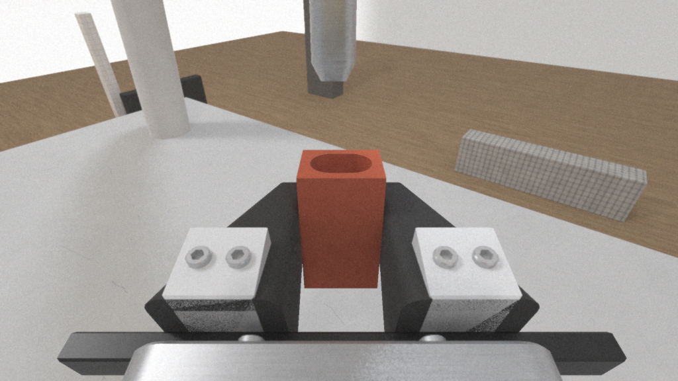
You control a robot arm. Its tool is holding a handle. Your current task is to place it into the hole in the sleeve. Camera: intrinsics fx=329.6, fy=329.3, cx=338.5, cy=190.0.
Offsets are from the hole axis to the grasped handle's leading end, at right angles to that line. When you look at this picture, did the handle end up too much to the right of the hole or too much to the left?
left

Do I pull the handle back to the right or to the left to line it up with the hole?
right

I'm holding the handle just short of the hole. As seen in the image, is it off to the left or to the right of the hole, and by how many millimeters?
To the left, 1.9 mm

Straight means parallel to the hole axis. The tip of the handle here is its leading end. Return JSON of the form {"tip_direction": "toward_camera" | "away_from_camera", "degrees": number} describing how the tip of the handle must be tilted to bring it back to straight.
{"tip_direction": "away_from_camera", "degrees": 5}

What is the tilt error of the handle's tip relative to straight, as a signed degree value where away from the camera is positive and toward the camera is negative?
-5°

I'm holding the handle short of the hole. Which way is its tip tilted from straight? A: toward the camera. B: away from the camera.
A
